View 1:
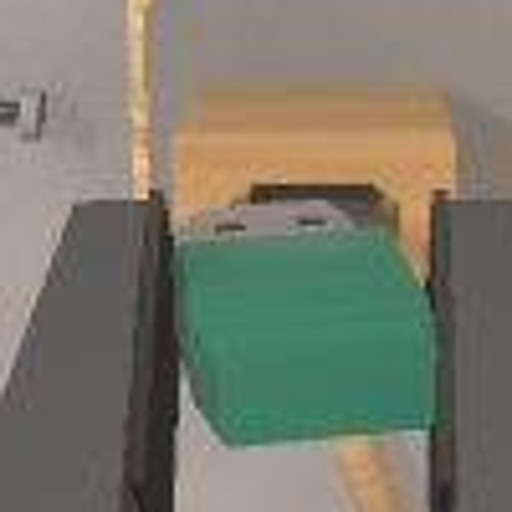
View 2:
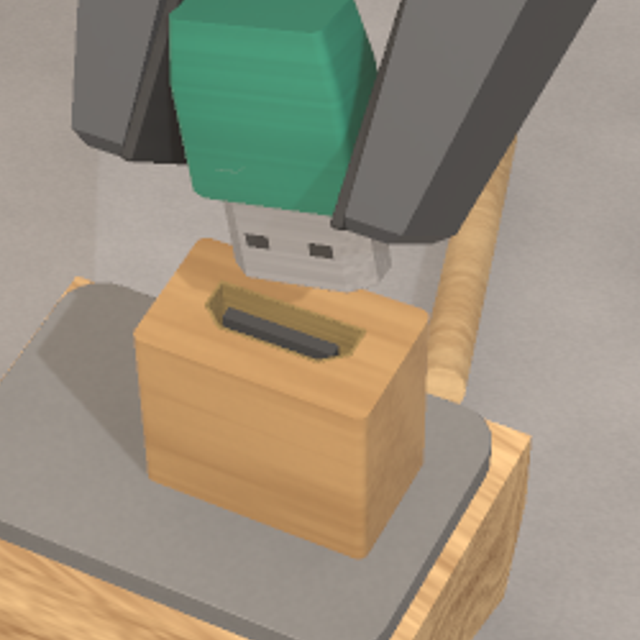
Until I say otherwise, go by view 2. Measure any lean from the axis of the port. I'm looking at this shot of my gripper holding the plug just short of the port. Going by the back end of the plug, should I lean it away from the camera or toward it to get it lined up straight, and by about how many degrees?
Toward the camera, 13°
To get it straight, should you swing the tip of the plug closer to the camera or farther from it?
farther
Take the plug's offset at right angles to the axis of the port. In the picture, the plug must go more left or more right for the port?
More left
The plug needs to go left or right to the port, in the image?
Left
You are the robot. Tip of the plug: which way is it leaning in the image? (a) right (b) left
a
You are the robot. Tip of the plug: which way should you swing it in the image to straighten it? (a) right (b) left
b
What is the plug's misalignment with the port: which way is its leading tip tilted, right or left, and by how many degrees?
Right, 7 degrees
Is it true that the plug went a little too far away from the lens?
No
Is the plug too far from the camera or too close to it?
Too close to the camera, by 2.9 mm.
